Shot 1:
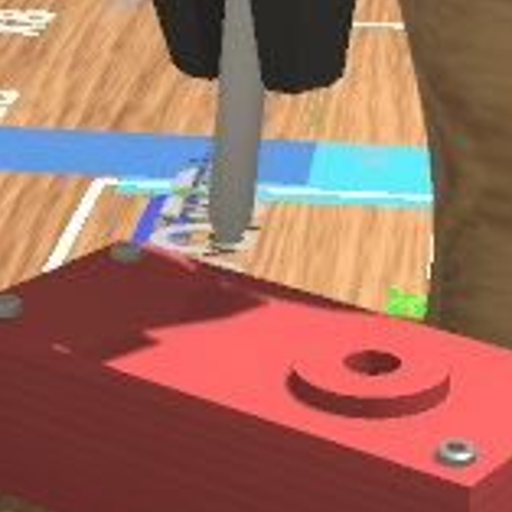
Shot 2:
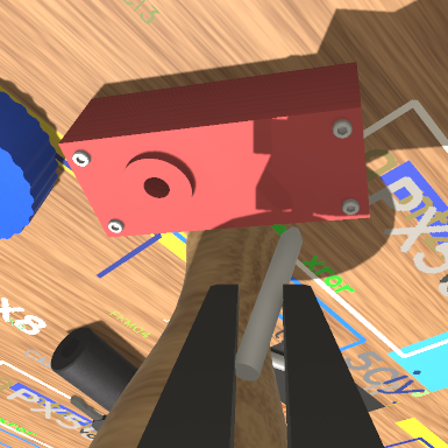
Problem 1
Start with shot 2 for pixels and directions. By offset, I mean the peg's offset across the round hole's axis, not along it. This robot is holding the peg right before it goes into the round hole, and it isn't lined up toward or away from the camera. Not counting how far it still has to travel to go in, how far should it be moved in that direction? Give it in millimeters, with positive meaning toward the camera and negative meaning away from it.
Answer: +1.8 mm
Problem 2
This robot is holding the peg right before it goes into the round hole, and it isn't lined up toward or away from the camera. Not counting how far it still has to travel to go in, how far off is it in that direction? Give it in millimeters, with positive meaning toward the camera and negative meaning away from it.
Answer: -1.8 mm
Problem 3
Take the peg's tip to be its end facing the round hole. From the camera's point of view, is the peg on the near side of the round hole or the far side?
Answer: The far side.
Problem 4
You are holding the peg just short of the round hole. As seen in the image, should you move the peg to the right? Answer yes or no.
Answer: No
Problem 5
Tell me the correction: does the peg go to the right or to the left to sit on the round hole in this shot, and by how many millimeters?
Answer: To the left, 44.1 millimeters
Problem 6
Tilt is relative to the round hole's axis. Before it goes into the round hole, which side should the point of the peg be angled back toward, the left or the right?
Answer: It should be angled back toward the left.
